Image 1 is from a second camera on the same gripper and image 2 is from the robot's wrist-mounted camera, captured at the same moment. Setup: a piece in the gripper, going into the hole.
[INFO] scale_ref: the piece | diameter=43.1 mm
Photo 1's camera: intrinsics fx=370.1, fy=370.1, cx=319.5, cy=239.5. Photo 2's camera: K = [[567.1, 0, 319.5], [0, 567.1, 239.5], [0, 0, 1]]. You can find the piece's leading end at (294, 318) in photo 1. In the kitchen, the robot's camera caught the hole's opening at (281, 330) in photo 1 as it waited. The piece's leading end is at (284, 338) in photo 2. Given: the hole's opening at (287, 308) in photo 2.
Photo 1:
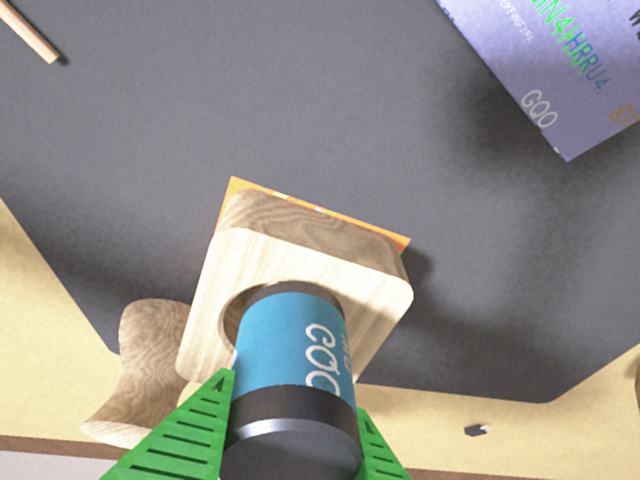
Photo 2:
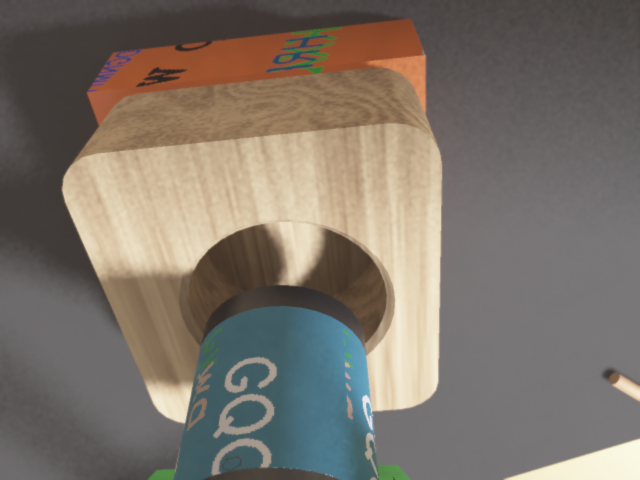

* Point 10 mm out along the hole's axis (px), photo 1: (279, 348)
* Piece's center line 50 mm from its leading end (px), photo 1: (289, 429)
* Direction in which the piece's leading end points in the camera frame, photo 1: [-0.03, -0.51, 0.86]
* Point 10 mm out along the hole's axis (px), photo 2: (286, 336)
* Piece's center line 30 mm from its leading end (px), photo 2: (279, 437)
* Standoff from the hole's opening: 0.8 mm
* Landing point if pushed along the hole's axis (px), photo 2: (284, 336)
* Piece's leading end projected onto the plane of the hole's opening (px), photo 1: (294, 316)
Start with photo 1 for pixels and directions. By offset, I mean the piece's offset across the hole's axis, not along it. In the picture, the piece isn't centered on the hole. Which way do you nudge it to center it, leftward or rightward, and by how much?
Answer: Leftward, 4.9 mm
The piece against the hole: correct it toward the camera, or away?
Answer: away
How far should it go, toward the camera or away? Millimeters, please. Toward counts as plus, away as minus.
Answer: -9.0 mm
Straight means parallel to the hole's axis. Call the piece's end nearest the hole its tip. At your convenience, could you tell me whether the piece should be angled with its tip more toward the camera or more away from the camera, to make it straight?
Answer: Toward
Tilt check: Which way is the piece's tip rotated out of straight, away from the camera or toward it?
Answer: The tip is rotated 2° away from the camera.
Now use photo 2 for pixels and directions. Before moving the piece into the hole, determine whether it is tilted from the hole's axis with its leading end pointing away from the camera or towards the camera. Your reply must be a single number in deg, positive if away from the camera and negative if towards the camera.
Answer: -2
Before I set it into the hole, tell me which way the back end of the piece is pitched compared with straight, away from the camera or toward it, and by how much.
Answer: Away from the camera by 2°
